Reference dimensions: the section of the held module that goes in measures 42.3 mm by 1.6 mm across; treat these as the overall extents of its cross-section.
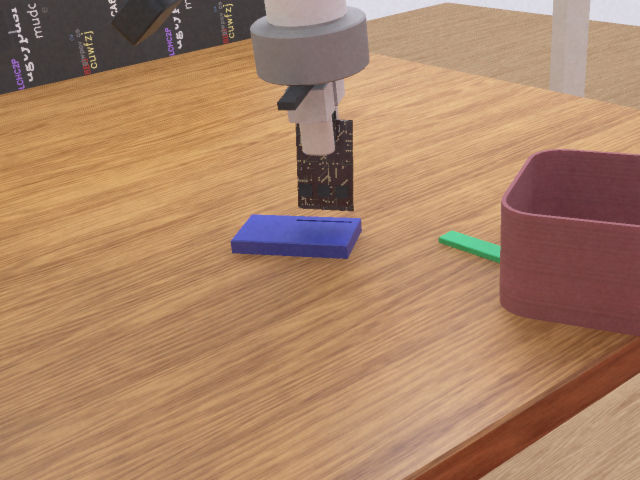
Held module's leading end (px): (325, 209)
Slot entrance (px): (323, 221)
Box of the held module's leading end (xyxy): [298, 207, 353, 211]
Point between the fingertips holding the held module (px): (322, 146)
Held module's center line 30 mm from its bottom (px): (324, 170)
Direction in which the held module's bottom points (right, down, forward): [0.02, 0.95, 0.33]
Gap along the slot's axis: 11.0 mm
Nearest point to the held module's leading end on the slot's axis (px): (322, 207)
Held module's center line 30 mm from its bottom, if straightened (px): (322, 172)
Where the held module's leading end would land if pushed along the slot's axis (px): (327, 223)

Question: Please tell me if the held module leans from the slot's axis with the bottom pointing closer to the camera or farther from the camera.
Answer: Closer

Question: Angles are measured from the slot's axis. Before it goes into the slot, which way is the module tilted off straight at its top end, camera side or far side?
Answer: Far side

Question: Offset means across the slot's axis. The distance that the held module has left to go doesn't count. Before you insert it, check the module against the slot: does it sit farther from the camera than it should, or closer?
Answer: Closer

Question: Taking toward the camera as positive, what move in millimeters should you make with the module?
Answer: -4.1 mm

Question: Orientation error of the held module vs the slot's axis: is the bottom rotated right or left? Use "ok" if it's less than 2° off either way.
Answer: Left

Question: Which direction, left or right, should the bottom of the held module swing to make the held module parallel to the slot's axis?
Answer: Right
